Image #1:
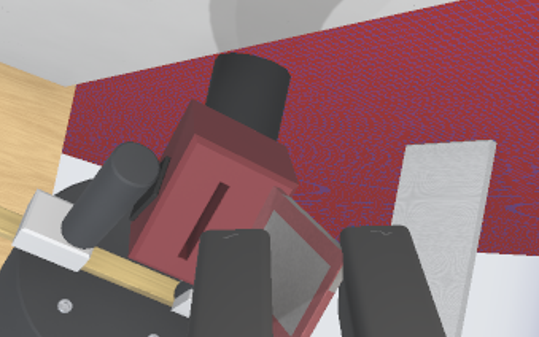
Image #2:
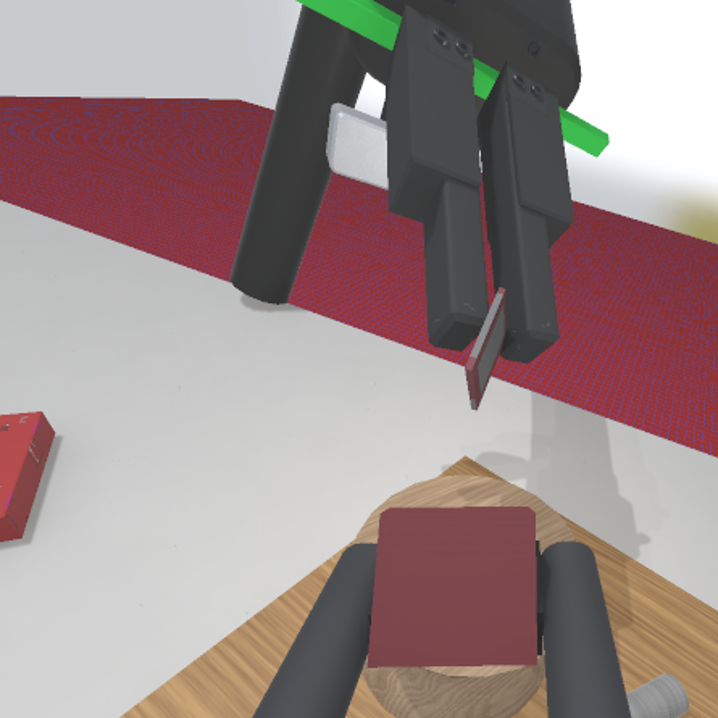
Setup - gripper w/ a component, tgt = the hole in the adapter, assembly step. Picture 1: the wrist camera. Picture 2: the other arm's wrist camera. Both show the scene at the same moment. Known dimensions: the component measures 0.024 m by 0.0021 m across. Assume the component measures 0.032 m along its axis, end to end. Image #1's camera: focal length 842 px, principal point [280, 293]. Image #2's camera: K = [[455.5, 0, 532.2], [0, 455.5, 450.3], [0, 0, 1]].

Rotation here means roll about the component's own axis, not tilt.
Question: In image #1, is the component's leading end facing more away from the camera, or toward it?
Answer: Away

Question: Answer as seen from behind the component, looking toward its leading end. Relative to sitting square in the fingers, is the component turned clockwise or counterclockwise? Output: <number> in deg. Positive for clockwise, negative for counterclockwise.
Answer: 31.4
